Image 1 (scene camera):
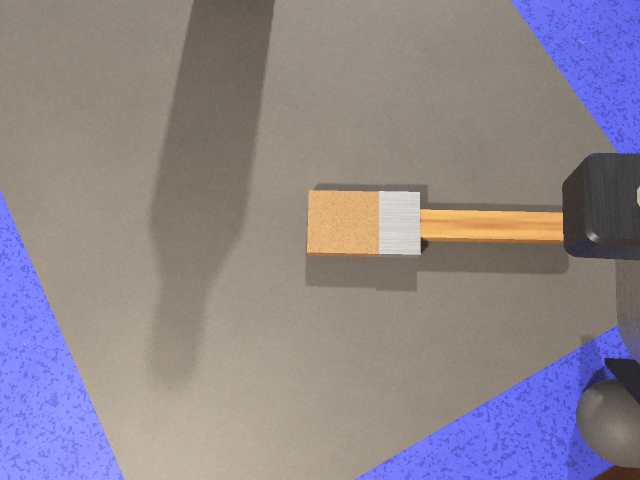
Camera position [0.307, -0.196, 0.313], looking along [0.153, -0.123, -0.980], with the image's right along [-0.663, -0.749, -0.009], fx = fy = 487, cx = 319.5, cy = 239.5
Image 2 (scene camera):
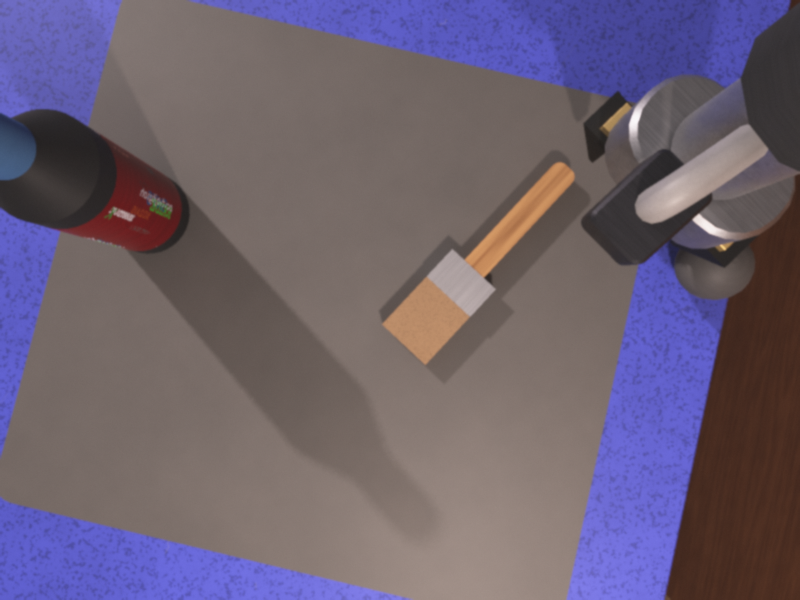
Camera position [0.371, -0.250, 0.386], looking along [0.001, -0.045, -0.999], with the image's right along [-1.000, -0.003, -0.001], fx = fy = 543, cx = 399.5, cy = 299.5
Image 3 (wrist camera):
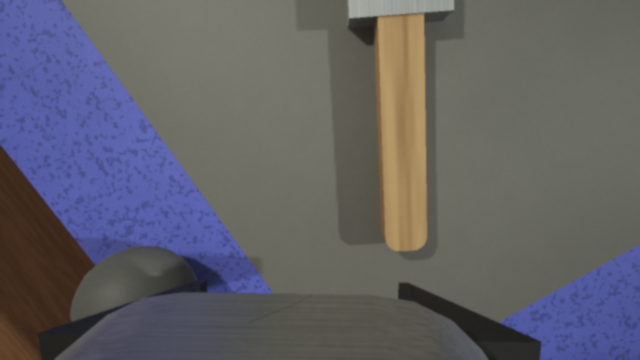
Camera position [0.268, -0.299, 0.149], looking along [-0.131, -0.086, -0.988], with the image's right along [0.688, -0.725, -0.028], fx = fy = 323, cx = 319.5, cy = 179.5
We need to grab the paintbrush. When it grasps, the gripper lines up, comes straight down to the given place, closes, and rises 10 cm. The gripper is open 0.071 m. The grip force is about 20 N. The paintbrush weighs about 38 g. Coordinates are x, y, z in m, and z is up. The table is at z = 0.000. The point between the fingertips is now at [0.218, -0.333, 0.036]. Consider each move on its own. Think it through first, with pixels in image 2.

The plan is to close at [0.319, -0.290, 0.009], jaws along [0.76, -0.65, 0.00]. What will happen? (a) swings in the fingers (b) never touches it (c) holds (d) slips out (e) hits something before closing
Open fingertips: [435, 235] and [513, 301]
Their height above the table: 0.009 m
Way in: clear.
The fingers overlap it by 0.004 m from their tips.
Width at the pads: 0.040 m
Once gripped, the pads press on it head-on.
Weight: about 38 g
Center of mass: [471, 271], 0.001 m horizontally from the middle of where it's gripped
The pads can hold that.
Answer: c

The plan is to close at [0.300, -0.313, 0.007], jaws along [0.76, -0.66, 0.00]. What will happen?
Open fingertips: [463, 202] and [540, 268]
Their height above the table: 0.007 m
Way in: clear.
The fingers overlap it by 0.005 m from their tips.
Width at the pads: 0.017 m
Once gripped, the pads press on it head-on.
Weight: about 38 g
Center of mass: [471, 271], 0.033 m horizontally from the middle of where it's gripped
The pads can hold that.
Answer: It's held firmly, and lifts cleanly.

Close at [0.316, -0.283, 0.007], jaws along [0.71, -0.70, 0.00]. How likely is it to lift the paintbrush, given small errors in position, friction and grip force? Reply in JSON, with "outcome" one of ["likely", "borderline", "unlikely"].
Open fingertips: [442, 243] and [515, 314]
Their height above the table: 0.007 m
Way in: clear.
The fingers overlap it by 0.006 m from their tips.
Width at the pads: 0.040 m
Once gripped, the pads press on it head-on.
Weight: about 38 g
Center of mass: [471, 271], 0.000 m horizontally from the middle of where it's gripped
The pads can hold that.
Answer: {"outcome": "likely"}

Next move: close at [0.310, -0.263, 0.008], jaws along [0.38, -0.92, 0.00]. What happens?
Open fingertips: [468, 260] and [508, 354]
Their height above the table: 0.008 m
Way in: a finger hits the paintbrush at [461, 257].
Answer: A finger hits the paintbrush on the way in.

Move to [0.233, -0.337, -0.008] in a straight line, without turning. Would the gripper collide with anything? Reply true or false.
Path of the gripper's tip: [635, 197] to [589, 207]
Height above the table: 0.036 m to -0.008 m
After 0.026 m, a finger hits the paintbrush at [566, 165].
Answer: true
